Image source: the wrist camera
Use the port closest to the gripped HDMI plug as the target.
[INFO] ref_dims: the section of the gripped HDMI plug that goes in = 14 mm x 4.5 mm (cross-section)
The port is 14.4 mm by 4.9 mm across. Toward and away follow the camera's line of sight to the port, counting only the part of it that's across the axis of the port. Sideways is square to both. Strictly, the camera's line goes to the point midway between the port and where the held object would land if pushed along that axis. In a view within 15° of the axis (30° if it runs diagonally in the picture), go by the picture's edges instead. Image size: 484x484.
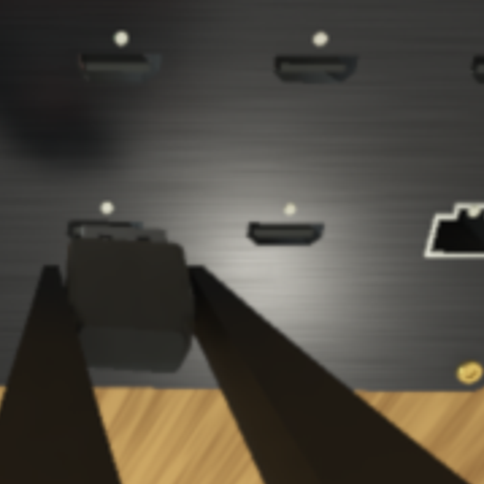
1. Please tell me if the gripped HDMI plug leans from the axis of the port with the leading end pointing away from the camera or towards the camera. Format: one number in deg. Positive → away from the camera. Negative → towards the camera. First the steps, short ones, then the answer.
Leading end at (122, 238)
30 mm back along its center line: (128, 331)
If it were straight, that would be at (152, 322)
The difference has a component of 1.6 px away from the camera
At about 6.05 px/mm, that's 1.6 / 6.05 = 0.3 mm
Its rear end leans asin(0.3 / 30) = 1° that way, so its leading end points towards the camera
Final answer: -1
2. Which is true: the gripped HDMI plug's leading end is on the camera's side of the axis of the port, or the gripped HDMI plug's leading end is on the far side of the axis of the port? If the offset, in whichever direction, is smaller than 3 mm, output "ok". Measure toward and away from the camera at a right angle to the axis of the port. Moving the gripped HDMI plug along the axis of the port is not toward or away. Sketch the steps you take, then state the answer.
Leading end at (122, 238), port at (104, 232)
Gap along the axis ≈ 18.2 mm
Pushed straight in, it lands at (108, 199)
Its miss has a component of 30.0 px towards the camera
Scale that way ≈ 4.83 px/mm
Offset = 30.0 / 4.83 = 6.2 mm
Final answer: camera's side
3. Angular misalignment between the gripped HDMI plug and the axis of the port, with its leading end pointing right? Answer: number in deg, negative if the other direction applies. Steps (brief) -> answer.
Leading end at (122, 238)
30 mm back along its center line: (128, 331)
If it were straight, that would be at (152, 322)
The difference has a component of 25.9 px left
At about 7.11 px/mm, that's 25.9 / 7.11 = 3.6 mm
Its rear end leans asin(3.6 / 30) = 7° that way, so its leading end points right
Final answer: 7
